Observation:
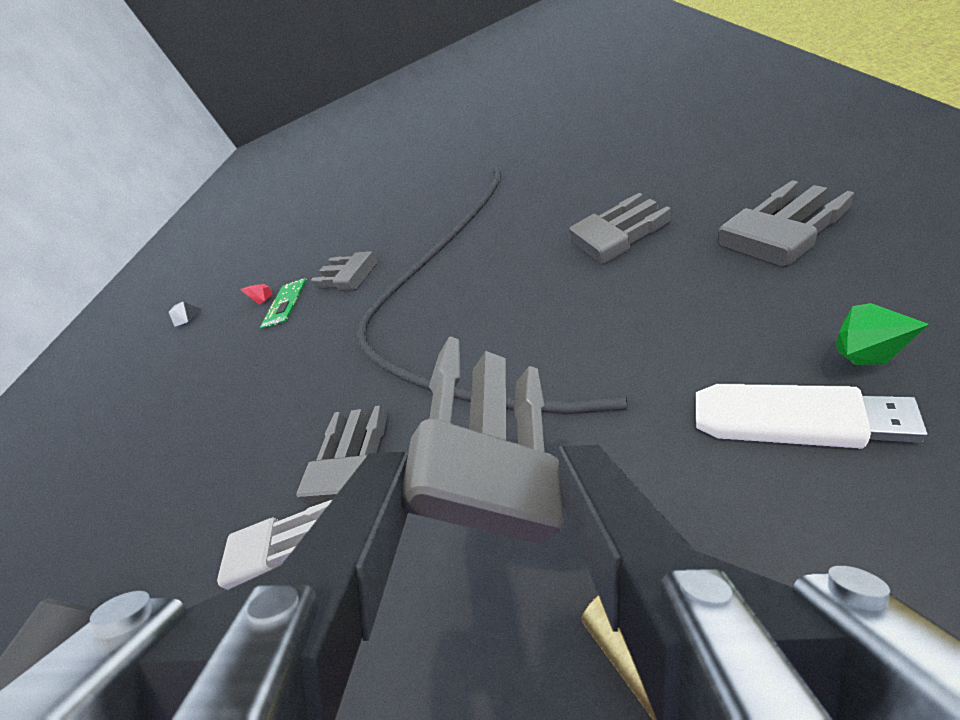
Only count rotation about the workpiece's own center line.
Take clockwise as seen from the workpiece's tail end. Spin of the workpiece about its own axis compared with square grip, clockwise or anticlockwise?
Clockwise

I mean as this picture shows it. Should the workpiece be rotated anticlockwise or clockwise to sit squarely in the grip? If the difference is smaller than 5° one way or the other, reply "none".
Anticlockwise

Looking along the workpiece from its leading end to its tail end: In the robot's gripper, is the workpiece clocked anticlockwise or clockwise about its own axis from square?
Anticlockwise
